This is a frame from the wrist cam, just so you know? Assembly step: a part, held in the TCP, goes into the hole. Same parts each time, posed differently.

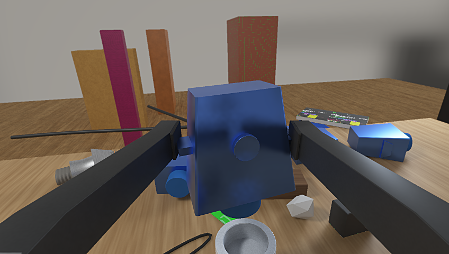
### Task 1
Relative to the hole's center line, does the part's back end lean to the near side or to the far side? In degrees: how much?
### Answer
2° to the far side

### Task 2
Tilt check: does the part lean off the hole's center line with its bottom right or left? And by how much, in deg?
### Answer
2° right

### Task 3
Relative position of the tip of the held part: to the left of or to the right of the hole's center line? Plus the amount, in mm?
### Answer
3.8 mm left

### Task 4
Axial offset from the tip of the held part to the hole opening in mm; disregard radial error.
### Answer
25.4 mm

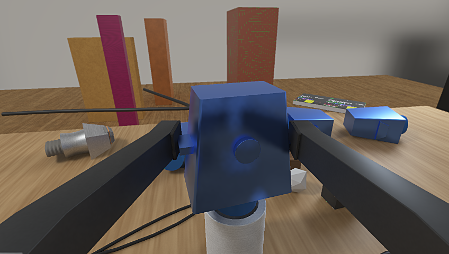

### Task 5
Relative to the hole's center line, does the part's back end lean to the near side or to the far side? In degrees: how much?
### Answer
0°

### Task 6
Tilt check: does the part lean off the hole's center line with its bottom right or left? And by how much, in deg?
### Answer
0°

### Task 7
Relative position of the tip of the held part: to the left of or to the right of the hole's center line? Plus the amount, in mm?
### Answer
0.0 mm

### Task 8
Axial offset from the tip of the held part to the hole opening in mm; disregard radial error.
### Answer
0.3 mm

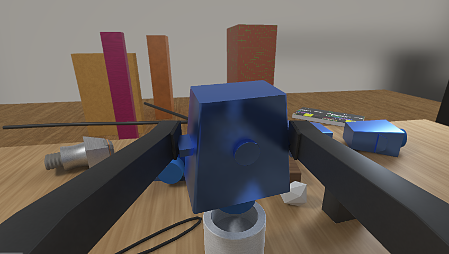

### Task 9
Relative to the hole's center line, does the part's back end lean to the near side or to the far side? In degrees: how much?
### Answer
7° to the near side

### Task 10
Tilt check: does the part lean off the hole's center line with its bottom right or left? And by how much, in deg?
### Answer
0°

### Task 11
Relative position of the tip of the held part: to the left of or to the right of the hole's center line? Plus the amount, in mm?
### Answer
0.2 mm left

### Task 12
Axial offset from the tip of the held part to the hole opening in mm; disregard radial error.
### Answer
6.8 mm

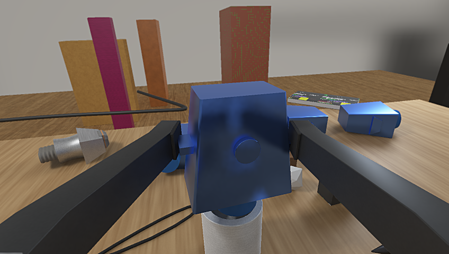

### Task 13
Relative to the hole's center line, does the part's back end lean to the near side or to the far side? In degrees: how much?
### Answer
0°

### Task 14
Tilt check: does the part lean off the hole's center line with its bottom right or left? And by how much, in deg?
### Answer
1° left

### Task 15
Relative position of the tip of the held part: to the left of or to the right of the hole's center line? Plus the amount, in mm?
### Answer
2.2 mm right

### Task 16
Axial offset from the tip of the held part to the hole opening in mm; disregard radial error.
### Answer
0.4 mm

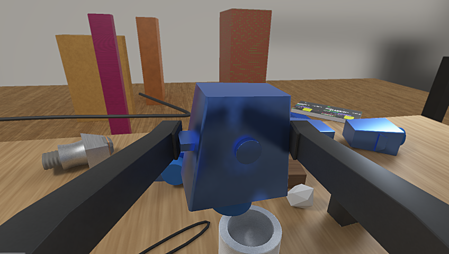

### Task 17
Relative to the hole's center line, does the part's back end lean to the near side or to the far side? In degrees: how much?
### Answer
0°

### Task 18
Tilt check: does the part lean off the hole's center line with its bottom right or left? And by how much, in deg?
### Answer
3° left

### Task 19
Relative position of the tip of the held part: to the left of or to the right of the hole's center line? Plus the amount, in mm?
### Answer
13.2 mm left

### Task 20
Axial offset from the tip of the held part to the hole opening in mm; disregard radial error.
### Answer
12.8 mm

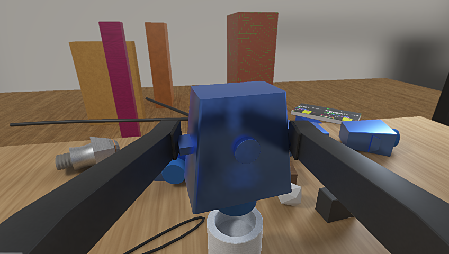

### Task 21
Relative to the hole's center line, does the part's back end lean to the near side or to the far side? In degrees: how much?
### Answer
0°

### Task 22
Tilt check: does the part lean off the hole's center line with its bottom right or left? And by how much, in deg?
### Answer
0°

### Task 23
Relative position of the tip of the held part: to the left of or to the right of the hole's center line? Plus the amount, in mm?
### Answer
0.1 mm left

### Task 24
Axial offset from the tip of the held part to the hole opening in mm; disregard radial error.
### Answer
21.9 mm

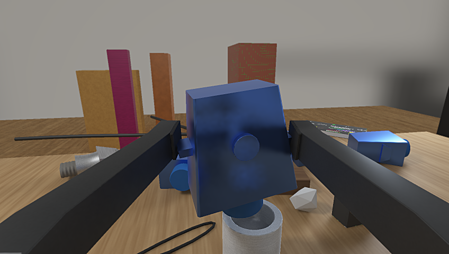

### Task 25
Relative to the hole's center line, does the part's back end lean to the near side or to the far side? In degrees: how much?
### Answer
4° to the near side

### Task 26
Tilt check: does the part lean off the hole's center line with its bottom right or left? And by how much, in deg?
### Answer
5° right

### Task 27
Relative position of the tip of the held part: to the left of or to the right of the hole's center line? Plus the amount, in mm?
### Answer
6.8 mm left

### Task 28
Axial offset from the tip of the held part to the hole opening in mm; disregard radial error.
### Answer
11.3 mm

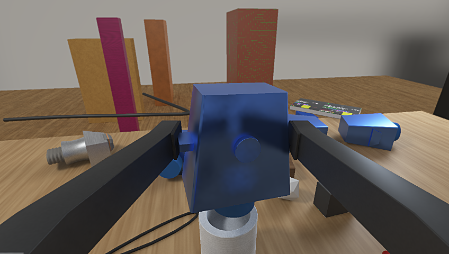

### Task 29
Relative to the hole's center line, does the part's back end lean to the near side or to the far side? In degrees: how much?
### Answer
2° to the far side

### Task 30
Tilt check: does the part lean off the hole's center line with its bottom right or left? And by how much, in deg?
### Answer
2° left

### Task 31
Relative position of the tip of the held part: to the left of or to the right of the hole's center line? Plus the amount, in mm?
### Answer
2.8 mm right

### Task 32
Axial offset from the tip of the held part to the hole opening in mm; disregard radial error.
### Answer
12.6 mm
